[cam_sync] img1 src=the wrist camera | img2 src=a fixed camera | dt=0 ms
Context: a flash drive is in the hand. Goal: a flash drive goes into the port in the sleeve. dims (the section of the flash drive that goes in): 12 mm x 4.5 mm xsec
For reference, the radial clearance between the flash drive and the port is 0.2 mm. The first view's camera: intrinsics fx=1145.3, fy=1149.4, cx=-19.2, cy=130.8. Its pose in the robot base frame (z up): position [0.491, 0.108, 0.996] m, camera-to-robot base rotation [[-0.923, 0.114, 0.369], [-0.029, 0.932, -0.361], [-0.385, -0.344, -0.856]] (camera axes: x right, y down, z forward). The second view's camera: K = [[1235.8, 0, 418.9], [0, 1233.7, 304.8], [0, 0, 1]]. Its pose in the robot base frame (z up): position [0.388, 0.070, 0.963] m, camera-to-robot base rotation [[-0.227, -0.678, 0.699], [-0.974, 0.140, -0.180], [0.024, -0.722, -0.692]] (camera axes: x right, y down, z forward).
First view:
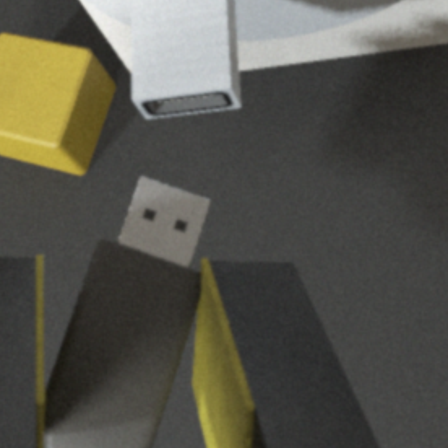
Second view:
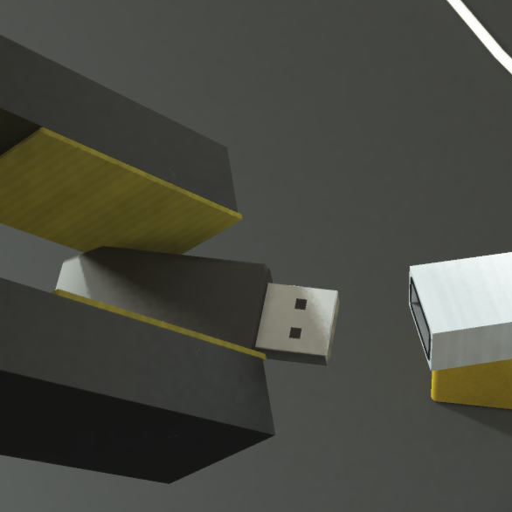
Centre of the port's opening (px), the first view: x=187, y=104
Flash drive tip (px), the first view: x=174, y=190
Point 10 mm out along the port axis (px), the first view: x=189, y=160
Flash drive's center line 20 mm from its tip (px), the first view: x=135, y=305
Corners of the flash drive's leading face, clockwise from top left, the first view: x=140, y=175, x=211, y=199, x=207, y=205, x=138, y=181
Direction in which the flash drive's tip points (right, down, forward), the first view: [0.35, -0.91, 0.23]
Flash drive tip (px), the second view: x=333, y=328
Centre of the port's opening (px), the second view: x=420, y=318
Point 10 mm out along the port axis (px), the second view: x=360, y=326
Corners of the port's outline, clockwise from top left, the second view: x=412, y=282, x=429, y=333, x=428, y=354, x=411, y=303
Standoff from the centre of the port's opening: 14 mm
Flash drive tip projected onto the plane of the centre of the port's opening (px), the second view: x=415, y=316
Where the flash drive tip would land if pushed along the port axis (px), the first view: x=172, y=112
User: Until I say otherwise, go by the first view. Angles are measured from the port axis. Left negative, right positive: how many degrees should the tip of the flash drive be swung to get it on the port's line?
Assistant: -20°
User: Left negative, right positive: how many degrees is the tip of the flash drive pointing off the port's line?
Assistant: 20°
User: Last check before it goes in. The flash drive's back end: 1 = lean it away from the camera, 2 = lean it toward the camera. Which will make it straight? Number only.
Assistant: 2
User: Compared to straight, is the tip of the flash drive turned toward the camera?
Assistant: Yes
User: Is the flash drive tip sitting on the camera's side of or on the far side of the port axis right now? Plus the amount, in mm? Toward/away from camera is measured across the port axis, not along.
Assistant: 3 mm to the far side
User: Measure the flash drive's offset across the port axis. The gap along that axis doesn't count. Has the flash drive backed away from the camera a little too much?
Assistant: Yes
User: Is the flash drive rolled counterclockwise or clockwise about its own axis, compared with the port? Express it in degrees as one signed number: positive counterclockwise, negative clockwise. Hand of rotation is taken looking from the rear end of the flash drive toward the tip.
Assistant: -21
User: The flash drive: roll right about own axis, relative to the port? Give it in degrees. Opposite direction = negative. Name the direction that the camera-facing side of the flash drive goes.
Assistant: 21
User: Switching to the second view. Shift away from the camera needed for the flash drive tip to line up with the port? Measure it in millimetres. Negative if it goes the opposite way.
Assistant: -4
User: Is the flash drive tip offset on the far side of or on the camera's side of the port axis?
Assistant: Far side
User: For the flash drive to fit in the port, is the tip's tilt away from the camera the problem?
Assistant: No
